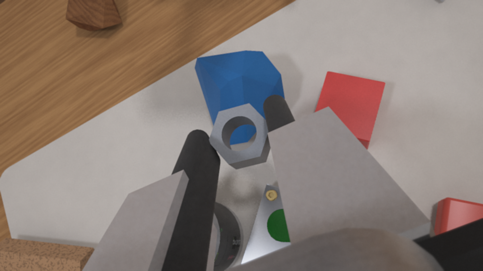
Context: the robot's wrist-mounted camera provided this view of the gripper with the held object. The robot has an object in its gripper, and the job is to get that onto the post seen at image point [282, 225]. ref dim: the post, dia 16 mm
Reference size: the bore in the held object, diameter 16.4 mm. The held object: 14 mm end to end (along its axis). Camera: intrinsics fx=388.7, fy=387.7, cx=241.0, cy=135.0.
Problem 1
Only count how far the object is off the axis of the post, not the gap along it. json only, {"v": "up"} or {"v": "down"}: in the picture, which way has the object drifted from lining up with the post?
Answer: {"v": "up"}

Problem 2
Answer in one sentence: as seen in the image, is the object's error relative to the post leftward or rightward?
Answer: Its error is leftward.
